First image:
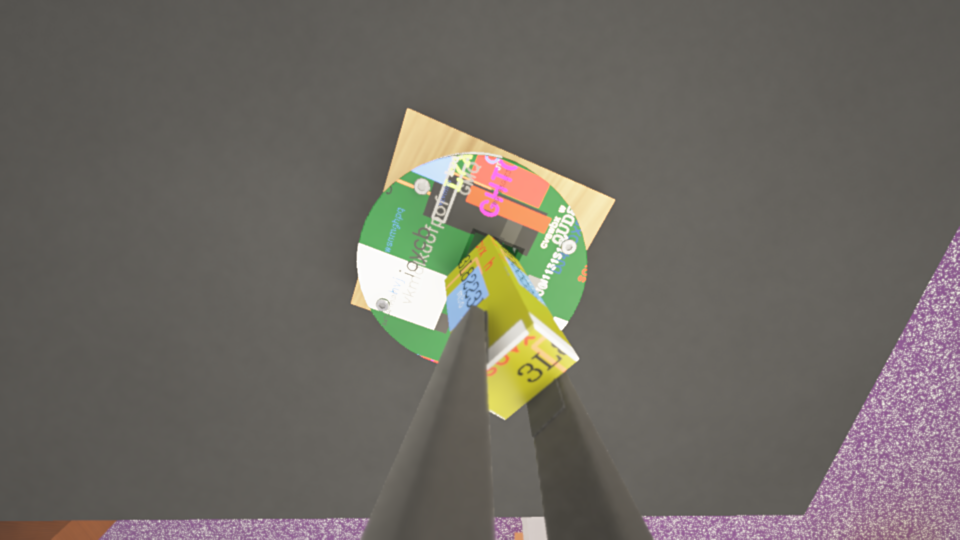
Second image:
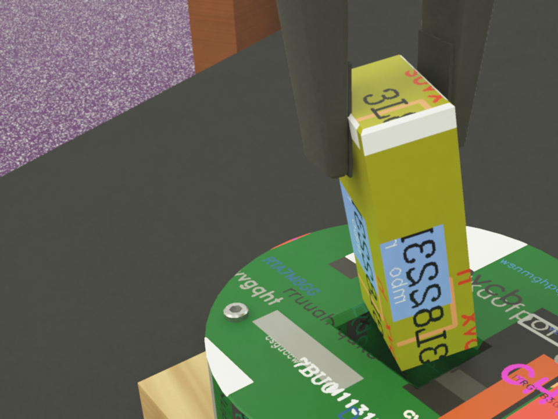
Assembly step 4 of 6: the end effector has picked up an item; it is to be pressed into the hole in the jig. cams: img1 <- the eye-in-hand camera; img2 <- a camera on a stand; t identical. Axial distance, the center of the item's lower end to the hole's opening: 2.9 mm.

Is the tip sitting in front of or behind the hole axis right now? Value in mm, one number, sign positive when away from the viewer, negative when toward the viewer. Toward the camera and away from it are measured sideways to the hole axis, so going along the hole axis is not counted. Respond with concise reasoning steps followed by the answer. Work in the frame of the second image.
The second image: tip at x=417, y=323, hole at x=406, y=333
The first image: tip at x=481, y=269, hole at x=484, y=271
Let g be the gap along the axis, d the offset away from the second image's camera, and s the offset to the right in the second image
s ≈ 2.8 mm
In the second image it looks 2.6 mm out along the axis: 0.8 g + 0.6 d = 2.6
In the first image it looks -1.6 mm across the axis (right is positive): -0.92 d - 0.4 s = -1.6
Solving: g = 2.9 mm, d = 0.5 mm
Answer: 0.5
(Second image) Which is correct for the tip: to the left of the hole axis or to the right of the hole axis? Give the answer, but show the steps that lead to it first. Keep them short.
Tip at x=417, y=323, hole at x=406, y=333
Gap along the axis ≈ 2.9 mm
Pushed straight in, it lands at x=417, y=332
Its miss has a component of 10.9 px to the right
Scale that way ≈ 3.96 px/mm
Offset = 10.9 / 3.96 = 2.8 mm
Answer: right
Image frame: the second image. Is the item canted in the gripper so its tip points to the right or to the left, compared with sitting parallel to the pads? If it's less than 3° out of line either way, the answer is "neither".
right
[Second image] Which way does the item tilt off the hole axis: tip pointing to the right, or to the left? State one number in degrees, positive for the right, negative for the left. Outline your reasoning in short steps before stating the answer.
Tip at x=417, y=323
50 mm back along its center line: x=392, y=156
If it were straight, that would be at x=423, y=142
The difference has a component of 30.0 px to the left
At about 4.54 px/mm, that's 30.0 / 4.54 = 6.6 mm
Its back end leans asin(6.6 / 50) = 8° that way, so its tip points to the right
Answer: 8
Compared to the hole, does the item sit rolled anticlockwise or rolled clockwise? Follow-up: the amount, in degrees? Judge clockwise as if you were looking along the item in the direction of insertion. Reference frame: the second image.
22° clockwise
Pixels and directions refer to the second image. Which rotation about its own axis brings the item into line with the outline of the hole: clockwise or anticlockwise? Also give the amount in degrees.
22° anticlockwise
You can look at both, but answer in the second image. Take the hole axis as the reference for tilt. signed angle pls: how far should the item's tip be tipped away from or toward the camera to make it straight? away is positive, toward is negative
-7°
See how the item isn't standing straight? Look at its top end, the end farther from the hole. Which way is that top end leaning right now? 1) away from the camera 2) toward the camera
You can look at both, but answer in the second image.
2
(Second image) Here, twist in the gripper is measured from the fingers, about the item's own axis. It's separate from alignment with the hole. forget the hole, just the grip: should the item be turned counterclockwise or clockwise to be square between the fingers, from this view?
counterclockwise
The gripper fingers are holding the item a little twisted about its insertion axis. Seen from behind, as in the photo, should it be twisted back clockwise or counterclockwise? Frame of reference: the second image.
Counterclockwise
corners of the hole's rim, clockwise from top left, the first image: x=475, y=233, x=519, y=251, x=492, y=306, x=451, y=291
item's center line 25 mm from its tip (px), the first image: x=491, y=298
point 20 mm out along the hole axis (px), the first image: x=484, y=290
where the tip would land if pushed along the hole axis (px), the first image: x=481, y=267
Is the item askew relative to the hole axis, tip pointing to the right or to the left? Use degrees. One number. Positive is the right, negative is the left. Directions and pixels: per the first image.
-10
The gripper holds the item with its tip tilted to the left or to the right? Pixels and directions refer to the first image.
The tip is tilted to the left.
